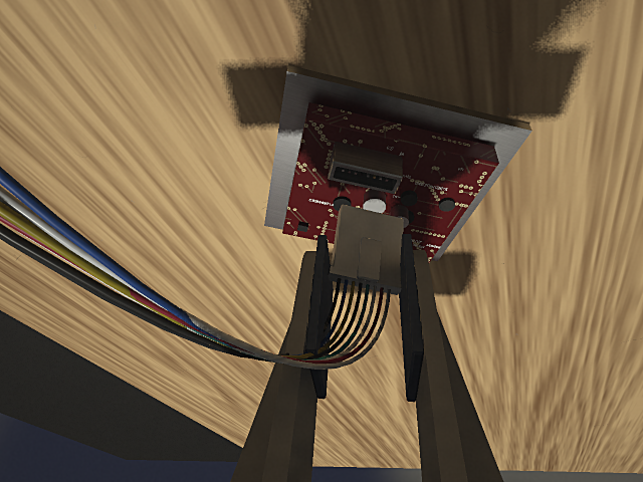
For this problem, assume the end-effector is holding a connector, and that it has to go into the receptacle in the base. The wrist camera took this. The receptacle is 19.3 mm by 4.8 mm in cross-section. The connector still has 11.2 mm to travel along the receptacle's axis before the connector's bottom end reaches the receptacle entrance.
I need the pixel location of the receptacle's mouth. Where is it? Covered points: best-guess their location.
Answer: (364, 178)
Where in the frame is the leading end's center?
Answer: (371, 214)
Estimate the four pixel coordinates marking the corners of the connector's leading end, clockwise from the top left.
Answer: (342, 203), (404, 218), (398, 225), (338, 211)
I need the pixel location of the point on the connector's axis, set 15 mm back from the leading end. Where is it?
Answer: (366, 259)
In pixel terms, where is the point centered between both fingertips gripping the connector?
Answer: (364, 263)
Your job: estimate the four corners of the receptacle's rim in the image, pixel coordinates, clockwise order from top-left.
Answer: (336, 166), (397, 179), (392, 190), (332, 177)
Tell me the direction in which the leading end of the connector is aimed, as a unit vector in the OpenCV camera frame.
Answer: [0.14, -0.86, 0.49]
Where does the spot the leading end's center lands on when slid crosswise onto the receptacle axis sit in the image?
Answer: (363, 204)
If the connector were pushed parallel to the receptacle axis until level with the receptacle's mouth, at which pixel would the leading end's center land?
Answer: (371, 188)
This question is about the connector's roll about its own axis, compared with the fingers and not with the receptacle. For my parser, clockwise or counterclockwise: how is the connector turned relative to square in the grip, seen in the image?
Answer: clockwise
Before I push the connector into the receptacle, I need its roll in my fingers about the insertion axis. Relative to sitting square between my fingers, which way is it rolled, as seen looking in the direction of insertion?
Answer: Clockwise
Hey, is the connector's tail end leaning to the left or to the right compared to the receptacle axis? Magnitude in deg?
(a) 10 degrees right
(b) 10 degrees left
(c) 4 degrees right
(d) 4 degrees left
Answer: d
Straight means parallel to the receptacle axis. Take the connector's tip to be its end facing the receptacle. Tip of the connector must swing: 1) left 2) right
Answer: 1
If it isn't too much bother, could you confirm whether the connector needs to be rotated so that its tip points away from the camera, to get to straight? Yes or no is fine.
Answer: Yes
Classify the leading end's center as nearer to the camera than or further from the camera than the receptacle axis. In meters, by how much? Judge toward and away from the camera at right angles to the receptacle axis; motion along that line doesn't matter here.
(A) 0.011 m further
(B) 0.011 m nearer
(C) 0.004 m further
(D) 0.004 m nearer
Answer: C
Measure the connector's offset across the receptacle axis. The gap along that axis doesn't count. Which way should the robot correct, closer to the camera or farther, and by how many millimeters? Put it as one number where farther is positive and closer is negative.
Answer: -4 mm
